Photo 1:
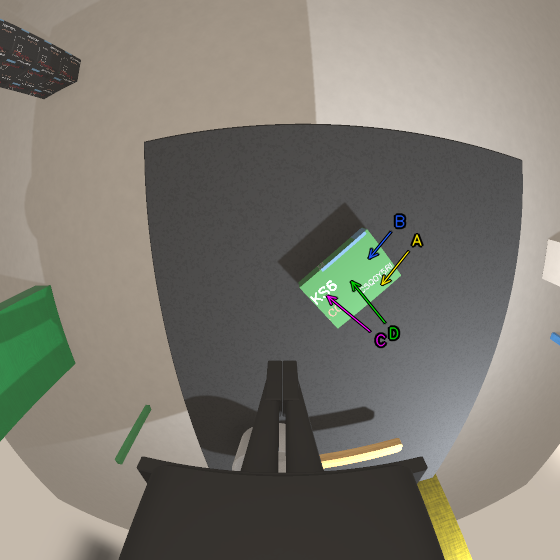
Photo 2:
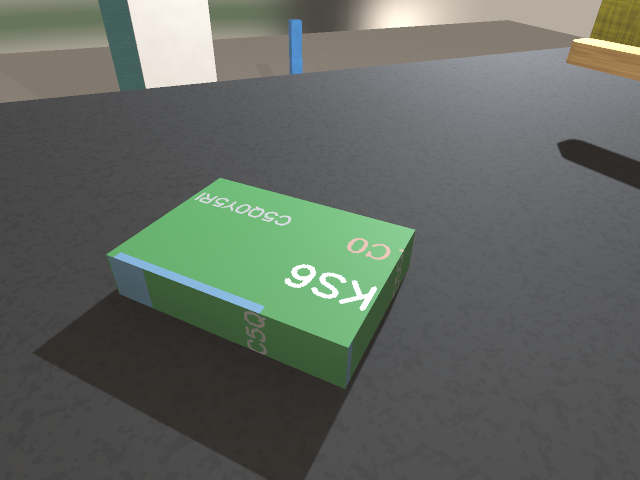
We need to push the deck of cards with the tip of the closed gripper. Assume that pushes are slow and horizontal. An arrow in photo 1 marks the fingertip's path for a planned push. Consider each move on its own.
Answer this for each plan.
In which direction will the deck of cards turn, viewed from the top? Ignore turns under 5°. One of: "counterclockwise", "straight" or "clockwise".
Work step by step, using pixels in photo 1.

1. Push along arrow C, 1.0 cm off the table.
Center of mass: (350, 278)
Path: (369, 331) to (327, 296)
Looking along the push, its line passes 3.2 cm left of the center of mass.
Pushing on the left turns it clockwise.
Answer: clockwise

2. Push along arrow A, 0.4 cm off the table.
Center of mass: (350, 278)
Path: (408, 251) to (382, 284)
Looking along the push, its line passes 3.8 cm left of the center of mass.
Pushing on the left turns it clockwise.
Answer: clockwise
